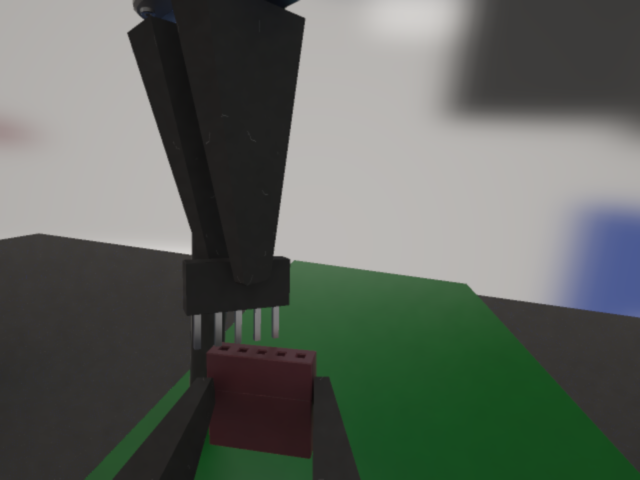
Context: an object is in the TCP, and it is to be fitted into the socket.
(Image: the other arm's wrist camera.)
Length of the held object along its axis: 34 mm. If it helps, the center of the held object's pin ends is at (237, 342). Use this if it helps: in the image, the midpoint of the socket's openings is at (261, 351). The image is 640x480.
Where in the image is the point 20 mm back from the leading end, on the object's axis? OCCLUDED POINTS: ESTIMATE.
(238, 294)

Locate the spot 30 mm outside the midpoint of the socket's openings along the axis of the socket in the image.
(261, 279)

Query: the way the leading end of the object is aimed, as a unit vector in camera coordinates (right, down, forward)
[-0.03, 0.99, 0.11]

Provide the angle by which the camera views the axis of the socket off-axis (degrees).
64 deg

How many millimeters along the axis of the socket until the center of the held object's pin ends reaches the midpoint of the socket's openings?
3.1 mm

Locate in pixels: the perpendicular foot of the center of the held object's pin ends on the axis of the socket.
(261, 344)

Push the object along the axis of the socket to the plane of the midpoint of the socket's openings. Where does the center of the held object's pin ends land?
(238, 349)

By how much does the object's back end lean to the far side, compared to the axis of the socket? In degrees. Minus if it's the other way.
4

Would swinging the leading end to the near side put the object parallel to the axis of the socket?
No

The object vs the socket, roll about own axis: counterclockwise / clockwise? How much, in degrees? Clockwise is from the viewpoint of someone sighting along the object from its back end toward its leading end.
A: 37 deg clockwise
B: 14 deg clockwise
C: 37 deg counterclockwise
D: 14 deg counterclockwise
C

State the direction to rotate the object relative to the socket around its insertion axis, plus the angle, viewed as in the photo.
clockwise, 37°

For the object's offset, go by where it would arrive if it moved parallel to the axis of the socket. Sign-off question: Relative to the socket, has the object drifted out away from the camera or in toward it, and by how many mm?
Out away from the camera, 3.2 mm

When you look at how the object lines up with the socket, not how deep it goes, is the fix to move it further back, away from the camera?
No

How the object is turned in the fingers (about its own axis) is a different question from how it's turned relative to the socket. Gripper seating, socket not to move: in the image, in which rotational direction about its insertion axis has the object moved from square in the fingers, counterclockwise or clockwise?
Clockwise

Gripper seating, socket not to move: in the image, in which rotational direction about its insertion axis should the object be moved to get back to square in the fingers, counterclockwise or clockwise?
Counterclockwise

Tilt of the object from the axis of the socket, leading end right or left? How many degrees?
Left, 1 deg
